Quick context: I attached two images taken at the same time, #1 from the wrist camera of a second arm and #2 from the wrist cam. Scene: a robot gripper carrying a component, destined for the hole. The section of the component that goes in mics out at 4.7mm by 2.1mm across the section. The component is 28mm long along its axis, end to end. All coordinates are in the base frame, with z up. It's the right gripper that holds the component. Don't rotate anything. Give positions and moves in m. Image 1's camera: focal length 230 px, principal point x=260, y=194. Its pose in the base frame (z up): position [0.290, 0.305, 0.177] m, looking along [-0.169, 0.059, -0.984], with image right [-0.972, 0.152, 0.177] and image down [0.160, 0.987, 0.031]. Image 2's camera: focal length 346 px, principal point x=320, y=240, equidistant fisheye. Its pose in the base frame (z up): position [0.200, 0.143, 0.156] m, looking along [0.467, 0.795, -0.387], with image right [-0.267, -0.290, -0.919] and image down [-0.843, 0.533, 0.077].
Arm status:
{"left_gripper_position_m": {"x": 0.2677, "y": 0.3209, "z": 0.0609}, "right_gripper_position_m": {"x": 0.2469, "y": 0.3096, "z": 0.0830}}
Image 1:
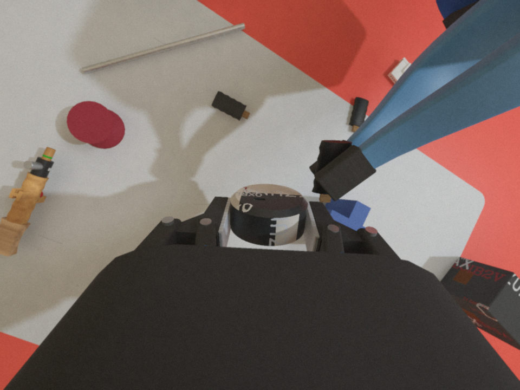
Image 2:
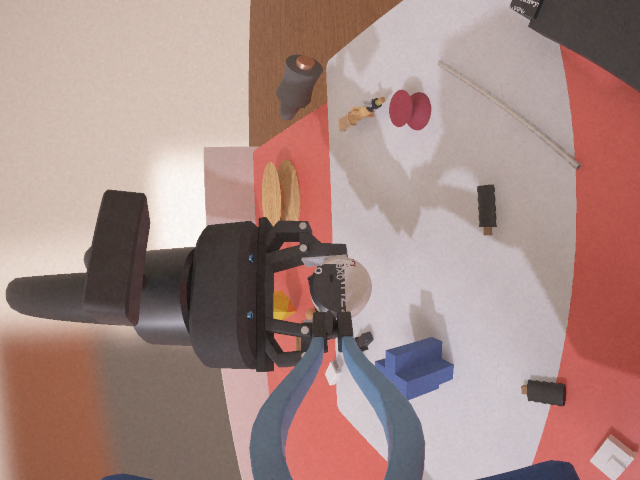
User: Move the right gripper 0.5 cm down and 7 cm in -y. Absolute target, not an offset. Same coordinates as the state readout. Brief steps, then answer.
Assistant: Now at {"x": 0.2469, "y": 0.3096, "z": 0.0830}
Move by {"x": 0.0000, "y": -0.0700, "z": -0.0050}
x: 0.2469 + 0.0000 = 0.2469
y: 0.3096 - 0.0700 = 0.2396
z: 0.0830 - 0.0050 = 0.0780
Answer: {"x": 0.2469, "y": 0.2396, "z": 0.0780}
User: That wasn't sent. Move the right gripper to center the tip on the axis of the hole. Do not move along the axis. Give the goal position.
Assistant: {"x": 0.2756, "y": 0.3038, "z": 0.0783}
